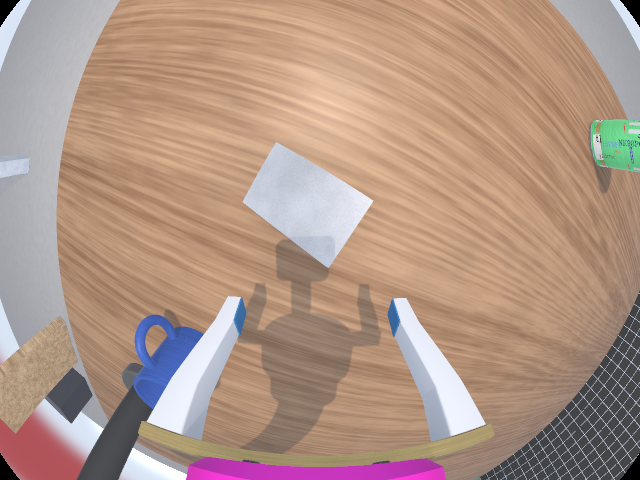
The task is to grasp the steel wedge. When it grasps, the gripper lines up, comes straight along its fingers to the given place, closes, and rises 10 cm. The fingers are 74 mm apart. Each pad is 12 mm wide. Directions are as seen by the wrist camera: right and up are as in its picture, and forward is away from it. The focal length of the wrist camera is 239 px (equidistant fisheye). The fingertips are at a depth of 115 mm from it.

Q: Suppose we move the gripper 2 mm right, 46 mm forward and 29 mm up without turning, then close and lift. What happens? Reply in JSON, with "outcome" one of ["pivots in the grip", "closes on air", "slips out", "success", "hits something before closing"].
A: {"outcome": "slips out"}

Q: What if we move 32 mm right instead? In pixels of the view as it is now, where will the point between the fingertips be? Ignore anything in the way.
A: (380, 306)

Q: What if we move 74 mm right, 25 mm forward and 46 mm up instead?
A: (433, 220)

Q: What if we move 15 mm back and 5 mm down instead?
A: (316, 328)

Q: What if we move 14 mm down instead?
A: (317, 334)
